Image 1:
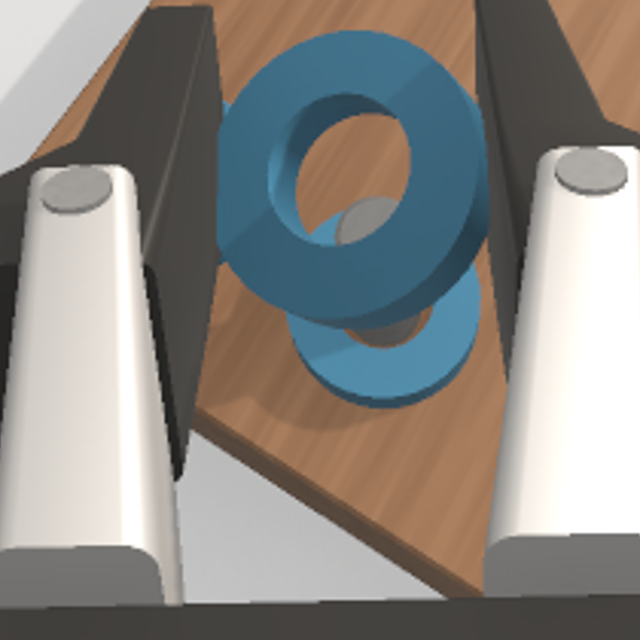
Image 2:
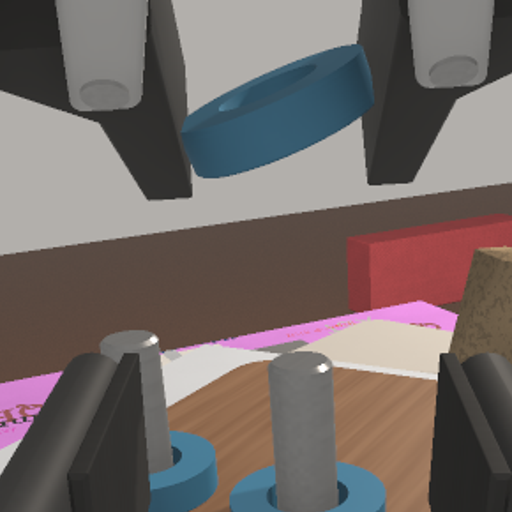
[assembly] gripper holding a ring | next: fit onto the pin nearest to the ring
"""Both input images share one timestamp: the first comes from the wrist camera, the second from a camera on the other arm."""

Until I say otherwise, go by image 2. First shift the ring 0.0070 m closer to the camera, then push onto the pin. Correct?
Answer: Not yet. That move goes the wrong way. Swing the ring's top 19.0° right and 6.8° farther from the camera, pivoting on its lower end. Shift the ring 0.0070 m farther from the camera. Then push it straight on.
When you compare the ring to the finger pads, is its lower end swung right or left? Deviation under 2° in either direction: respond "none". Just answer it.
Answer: Right
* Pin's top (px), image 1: (376, 234)
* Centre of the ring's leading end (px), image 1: (363, 185)
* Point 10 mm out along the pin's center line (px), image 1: (373, 200)
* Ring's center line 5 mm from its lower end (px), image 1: (341, 170)
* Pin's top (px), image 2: (299, 360)
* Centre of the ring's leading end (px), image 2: (285, 134)
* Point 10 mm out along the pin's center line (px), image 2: (295, 292)
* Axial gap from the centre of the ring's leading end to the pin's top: 0.0316 m
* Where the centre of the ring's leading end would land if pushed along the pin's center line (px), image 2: (299, 376)
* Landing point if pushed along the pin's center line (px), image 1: (375, 298)
